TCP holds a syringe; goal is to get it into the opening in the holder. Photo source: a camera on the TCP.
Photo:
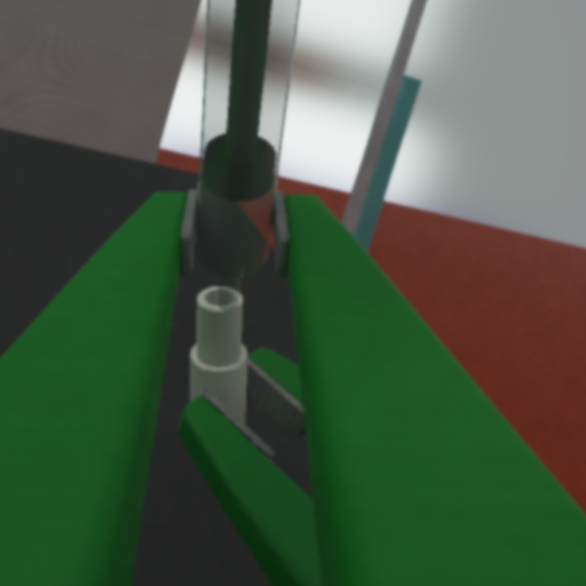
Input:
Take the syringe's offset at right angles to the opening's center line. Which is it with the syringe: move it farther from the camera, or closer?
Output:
Move it farther from the camera, 6 mm.
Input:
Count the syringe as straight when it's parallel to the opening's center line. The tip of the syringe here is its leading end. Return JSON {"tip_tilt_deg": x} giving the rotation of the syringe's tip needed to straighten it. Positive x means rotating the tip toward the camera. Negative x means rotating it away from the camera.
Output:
{"tip_tilt_deg": 18}
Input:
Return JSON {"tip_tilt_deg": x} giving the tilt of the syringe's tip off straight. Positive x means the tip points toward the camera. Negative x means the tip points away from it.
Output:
{"tip_tilt_deg": -18}
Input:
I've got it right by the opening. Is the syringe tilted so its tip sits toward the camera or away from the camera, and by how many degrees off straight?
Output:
Tip away from the camera, 18°
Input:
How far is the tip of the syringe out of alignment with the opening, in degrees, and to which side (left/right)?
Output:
2 degrees, left
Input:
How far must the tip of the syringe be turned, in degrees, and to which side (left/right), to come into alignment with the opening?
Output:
2 degrees, right
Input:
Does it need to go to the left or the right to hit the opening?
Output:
left
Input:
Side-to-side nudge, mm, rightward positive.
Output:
-2 mm
